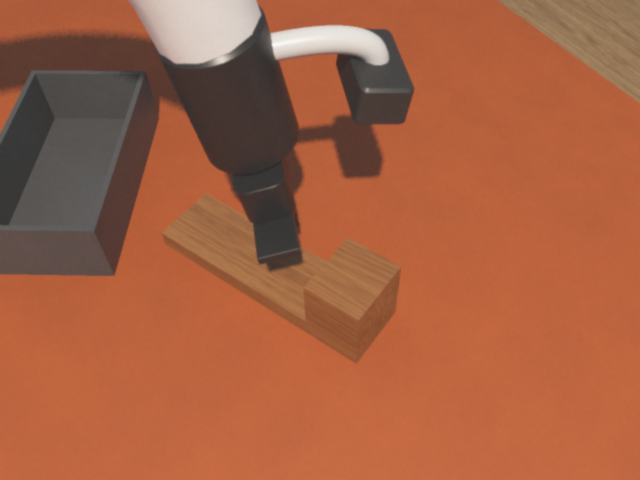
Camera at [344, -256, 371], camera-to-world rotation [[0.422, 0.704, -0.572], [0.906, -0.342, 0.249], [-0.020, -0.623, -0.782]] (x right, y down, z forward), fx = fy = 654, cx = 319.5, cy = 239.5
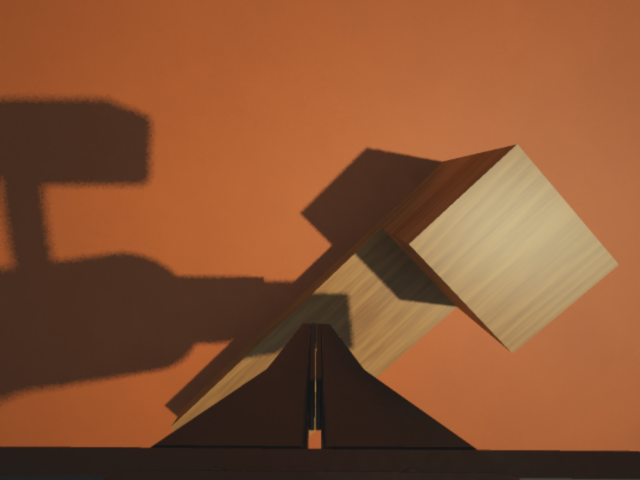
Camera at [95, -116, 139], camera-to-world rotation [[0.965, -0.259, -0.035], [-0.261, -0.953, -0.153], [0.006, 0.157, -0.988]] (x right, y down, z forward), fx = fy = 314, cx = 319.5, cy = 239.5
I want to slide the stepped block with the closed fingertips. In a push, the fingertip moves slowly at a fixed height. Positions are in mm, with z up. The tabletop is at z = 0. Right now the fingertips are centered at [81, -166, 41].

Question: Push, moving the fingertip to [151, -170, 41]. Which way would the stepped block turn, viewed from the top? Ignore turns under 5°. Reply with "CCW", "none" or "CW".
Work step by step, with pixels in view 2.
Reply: The push goes from [316, 345] to [523, 305].
In view 2, it goes mostly right.
The center of mass is at [388, 302]. Projected to the push's height, it's at [404, 327].
The push's line passes through the center of mass.
Pushing right, through the center of mass, slides it with almost no turn.
Answer: none

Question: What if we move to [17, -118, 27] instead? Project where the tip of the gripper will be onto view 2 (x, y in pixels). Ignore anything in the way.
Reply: [109, 252]

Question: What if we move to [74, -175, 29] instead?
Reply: [303, 357]

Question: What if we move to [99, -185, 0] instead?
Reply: [363, 330]
